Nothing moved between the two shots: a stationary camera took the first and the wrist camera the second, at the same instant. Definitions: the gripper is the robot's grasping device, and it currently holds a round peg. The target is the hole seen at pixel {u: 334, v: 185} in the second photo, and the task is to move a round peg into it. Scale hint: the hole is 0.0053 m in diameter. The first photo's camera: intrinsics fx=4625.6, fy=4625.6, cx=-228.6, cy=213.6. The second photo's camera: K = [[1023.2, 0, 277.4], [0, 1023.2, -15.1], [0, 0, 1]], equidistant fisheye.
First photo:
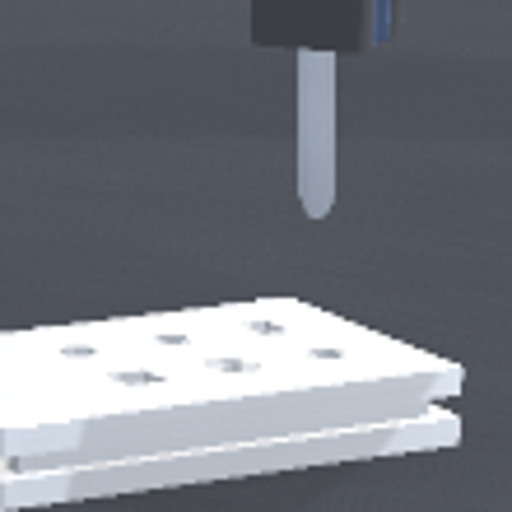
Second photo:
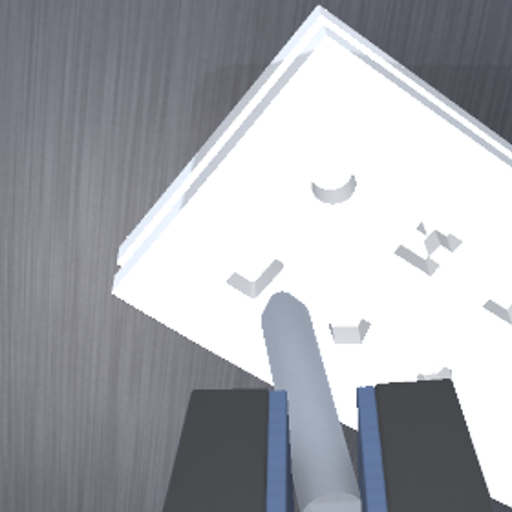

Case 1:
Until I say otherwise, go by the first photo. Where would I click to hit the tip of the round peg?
(317, 214)

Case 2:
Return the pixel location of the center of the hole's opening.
(325, 352)

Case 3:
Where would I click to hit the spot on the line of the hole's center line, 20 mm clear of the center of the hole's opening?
(330, 208)

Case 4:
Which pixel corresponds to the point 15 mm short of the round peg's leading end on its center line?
(316, 108)

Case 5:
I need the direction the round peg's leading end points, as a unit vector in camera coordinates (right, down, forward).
[0.04, 0.95, 0.30]

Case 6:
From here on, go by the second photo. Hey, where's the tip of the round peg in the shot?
(281, 301)

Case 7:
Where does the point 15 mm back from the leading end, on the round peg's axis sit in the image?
(303, 394)

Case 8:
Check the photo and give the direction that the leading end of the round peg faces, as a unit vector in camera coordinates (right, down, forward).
[-0.13, -0.31, 0.94]

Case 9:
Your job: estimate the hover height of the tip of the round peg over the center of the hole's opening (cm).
1.72 cm

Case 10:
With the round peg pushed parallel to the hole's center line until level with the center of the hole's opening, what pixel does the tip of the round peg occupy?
(273, 218)

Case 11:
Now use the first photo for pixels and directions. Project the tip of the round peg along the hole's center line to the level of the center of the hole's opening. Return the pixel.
(313, 337)

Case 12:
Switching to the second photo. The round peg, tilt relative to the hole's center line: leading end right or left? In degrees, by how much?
left, 5 deg

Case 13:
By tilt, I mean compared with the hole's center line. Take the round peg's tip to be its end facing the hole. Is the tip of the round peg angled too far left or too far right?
Too far left

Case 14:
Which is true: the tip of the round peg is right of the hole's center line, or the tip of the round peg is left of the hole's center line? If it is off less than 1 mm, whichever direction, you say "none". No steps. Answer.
left

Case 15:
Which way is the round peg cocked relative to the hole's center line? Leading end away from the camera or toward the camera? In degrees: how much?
toward, 1 deg

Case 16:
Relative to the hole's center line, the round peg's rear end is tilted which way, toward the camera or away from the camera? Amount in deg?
away, 1 deg

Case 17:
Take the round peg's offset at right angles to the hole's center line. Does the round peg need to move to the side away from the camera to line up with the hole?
No
